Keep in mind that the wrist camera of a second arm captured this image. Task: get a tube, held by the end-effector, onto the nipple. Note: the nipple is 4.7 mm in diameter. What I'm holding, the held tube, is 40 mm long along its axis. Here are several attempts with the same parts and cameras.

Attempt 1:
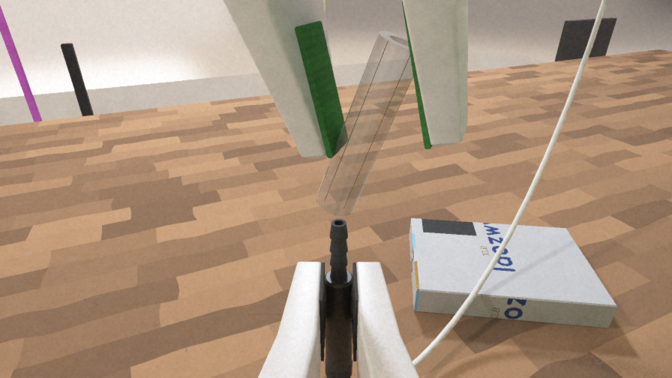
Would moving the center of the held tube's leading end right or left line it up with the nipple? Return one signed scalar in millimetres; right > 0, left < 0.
1.1

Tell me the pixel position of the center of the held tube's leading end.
[334, 203]

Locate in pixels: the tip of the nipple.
[338, 222]

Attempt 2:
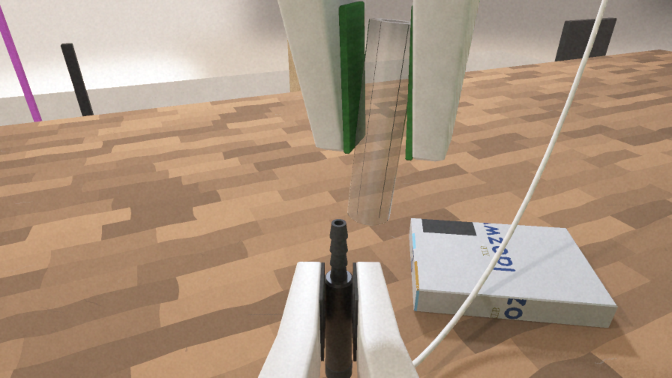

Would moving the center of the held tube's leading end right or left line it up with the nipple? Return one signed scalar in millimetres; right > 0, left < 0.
-6.9

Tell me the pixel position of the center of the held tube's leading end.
[368, 214]

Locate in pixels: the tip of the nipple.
[338, 222]

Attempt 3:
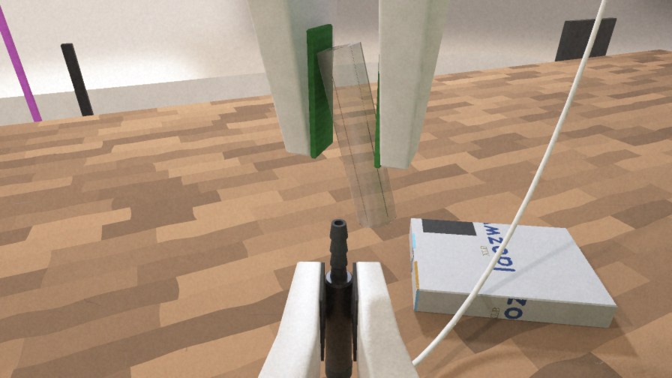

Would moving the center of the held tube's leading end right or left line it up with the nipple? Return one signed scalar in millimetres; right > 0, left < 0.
-9.5

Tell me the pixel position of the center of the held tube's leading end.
[377, 218]

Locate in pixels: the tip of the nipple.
[338, 222]

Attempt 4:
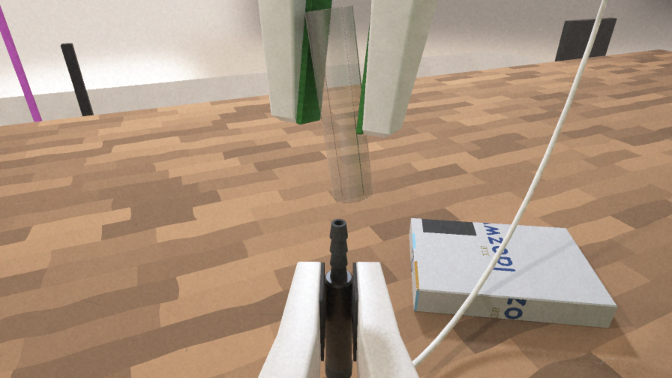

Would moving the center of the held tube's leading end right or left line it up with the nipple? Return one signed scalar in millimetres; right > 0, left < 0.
-3.4

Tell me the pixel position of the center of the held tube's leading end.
[353, 194]

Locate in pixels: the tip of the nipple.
[338, 222]
